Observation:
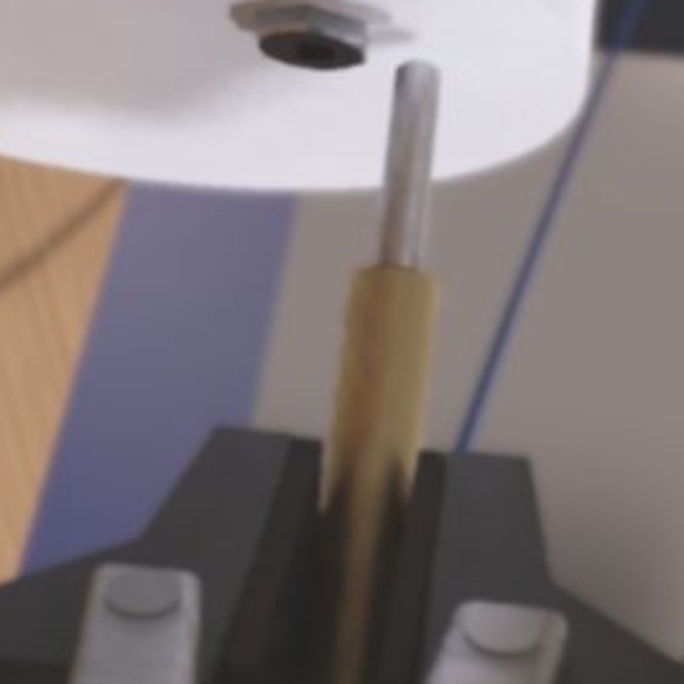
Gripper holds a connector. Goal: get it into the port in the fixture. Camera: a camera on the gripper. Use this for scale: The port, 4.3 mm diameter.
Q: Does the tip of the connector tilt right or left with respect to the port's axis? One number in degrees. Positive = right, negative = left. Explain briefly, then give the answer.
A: Tip at (420, 65)
30 mm back along its center line: (377, 429)
If it were straight, that would be at (377, 430)
The difference has a component of 0.4 px left
At about 13.05 px/mm, that's 0.4 / 13.05 = 0.0 mm
Its tail end leans asin(0.0 / 30) = 0° that way
So: 0
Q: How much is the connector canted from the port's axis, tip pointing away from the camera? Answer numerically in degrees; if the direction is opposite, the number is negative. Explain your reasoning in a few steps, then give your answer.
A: If it were straight, the connector would be seen about 70° from end-on
It's seen about 69° from end-on
Its tail end leans 70 - 69 = 1° towards the camera, so its tip points away from the camera
So: 1
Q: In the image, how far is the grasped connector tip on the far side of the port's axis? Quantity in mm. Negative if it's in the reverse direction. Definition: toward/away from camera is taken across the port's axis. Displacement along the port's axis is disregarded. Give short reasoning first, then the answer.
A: Tip at (420, 65), port at (310, 51)
Gap along the axis ≈ 1.1 mm
Pushed straight in, it lands at (421, 53)
Its miss has a component of 12.3 px towards the camera
Scale that way ≈ 4.24 px/mm
Offset = 12.3 / 4.24 = 2.9 mm
So: -2.9
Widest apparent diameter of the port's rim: 52 px
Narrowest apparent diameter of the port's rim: 18 px
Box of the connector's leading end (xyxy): [403, 59, 436, 71]
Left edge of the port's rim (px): (284, 48)
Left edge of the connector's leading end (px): (403, 63)
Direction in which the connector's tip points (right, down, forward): [0.10, -0.95, 0.30]
